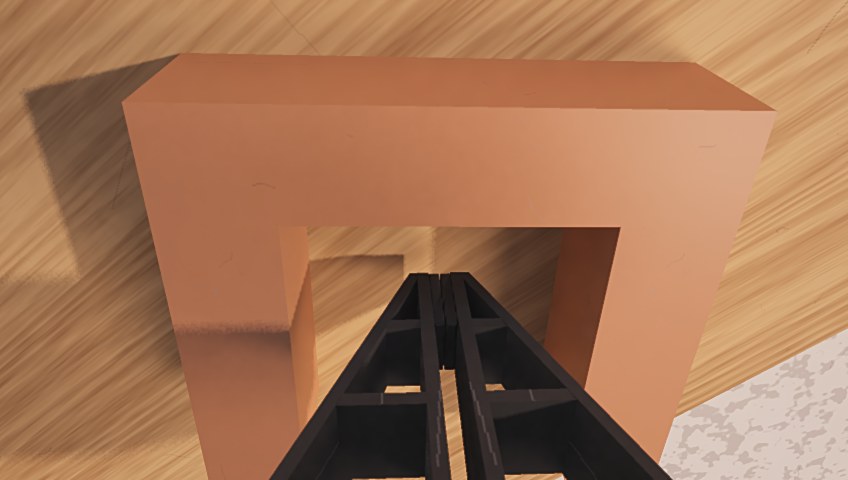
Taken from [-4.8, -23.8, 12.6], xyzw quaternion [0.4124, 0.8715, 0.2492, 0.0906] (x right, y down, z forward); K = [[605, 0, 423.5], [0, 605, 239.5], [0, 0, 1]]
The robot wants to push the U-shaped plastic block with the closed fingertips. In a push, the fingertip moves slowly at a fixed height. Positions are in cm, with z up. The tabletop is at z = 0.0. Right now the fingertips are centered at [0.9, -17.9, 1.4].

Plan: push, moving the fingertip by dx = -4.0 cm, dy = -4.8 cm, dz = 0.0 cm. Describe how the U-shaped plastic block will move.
It slides along with almost no turn.
